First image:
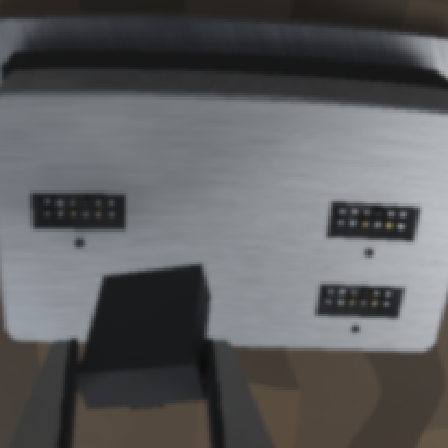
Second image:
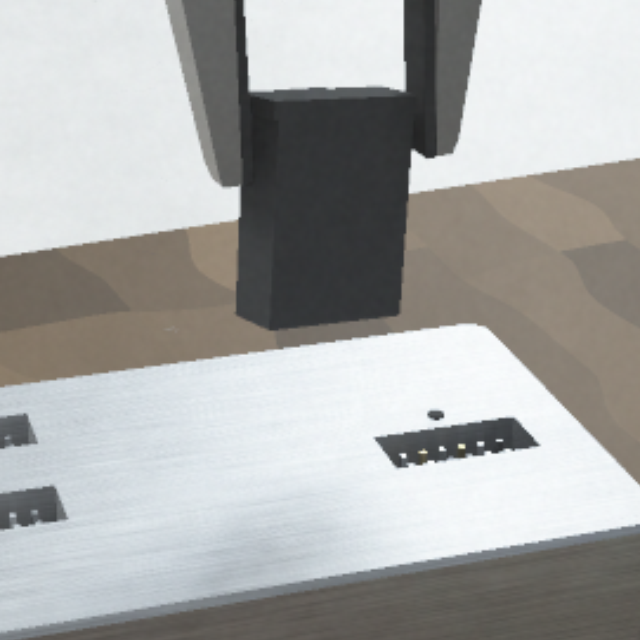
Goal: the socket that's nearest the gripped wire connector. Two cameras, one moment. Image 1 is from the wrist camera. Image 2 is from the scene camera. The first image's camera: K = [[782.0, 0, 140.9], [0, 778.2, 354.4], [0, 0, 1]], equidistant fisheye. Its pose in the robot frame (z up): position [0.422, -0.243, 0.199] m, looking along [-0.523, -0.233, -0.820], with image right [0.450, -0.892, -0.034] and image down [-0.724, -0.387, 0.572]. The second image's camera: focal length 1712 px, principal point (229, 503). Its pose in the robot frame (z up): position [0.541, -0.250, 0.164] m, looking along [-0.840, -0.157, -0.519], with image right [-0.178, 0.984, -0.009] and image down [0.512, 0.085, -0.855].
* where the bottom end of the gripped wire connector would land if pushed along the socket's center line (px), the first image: (158, 245)
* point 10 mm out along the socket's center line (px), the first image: (72, 234)
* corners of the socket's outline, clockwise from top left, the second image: (373, 437), (513, 416), (541, 446), (396, 468)
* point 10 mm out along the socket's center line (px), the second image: (461, 367)
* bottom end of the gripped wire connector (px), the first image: (157, 284)
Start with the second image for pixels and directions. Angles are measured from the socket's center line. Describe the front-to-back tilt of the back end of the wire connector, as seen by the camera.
Leaning away from the camera
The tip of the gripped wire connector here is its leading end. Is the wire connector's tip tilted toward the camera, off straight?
Yes.
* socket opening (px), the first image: (78, 211)
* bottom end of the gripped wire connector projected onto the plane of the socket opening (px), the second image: (315, 433)
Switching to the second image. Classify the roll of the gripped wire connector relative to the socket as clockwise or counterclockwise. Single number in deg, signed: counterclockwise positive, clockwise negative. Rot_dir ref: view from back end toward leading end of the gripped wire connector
+14
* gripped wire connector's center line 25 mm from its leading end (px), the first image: (139, 385)
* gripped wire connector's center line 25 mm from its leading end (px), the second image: (330, 98)
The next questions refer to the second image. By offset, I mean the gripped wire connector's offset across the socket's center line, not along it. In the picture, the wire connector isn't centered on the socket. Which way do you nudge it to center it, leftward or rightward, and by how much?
Rightward, 17.0 mm
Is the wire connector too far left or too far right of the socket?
left
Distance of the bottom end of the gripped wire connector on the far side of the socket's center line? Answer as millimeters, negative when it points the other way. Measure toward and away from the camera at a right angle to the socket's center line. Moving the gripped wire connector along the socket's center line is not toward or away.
+0.7
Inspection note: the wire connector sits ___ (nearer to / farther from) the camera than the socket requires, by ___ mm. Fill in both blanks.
Farther from, 0.7 mm
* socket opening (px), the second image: (456, 441)
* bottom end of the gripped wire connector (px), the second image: (318, 316)
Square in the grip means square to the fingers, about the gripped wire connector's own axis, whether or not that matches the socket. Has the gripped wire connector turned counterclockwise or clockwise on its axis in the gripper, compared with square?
counterclockwise
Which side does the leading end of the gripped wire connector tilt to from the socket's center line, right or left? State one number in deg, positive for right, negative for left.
-1
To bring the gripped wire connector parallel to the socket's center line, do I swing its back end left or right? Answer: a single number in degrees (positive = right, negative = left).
-1
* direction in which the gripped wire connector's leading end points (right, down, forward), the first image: [0.13, -0.70, 0.71]
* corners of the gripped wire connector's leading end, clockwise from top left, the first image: (103, 274), (202, 262), (211, 295), (114, 305)
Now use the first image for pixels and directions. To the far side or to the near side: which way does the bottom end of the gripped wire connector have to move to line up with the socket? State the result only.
near side
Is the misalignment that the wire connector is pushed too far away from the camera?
Yes
